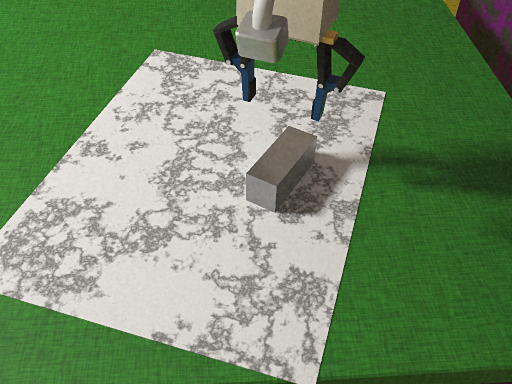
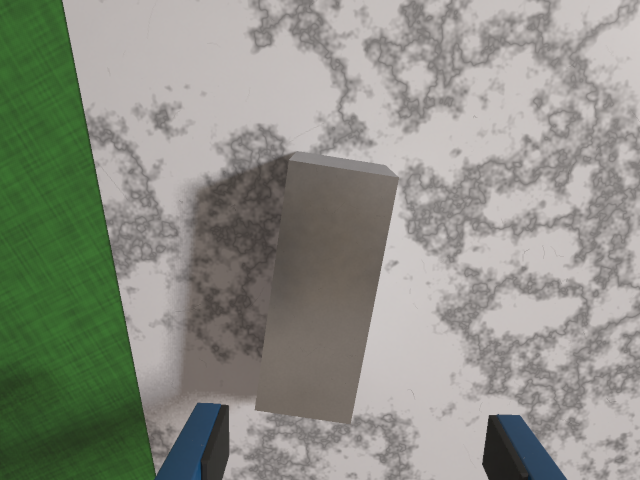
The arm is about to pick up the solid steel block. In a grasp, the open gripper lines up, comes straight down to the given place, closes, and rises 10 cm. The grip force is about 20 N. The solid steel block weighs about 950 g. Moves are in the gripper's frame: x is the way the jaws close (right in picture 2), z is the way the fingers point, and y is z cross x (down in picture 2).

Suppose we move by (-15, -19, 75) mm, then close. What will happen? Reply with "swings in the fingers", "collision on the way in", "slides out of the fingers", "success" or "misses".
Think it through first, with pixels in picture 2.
Open fingertips: (229, 266) and (393, 272)
Their height above the table: 9 mm
Way in: clear.
The fingers overlap it by 29 mm from their tips.
Width at the pads: 36 mm
Once gripped, the pads press on it head-on.
Weight: about 950 g
Center of mass: (322, 282), 2 mm horizontally from the middle of where it's gripped
The pads can hold that.
Answer: success

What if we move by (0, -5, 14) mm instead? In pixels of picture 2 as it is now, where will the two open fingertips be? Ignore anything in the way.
(239, 383) and (470, 391)

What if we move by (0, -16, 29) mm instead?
(247, 321) and (460, 329)
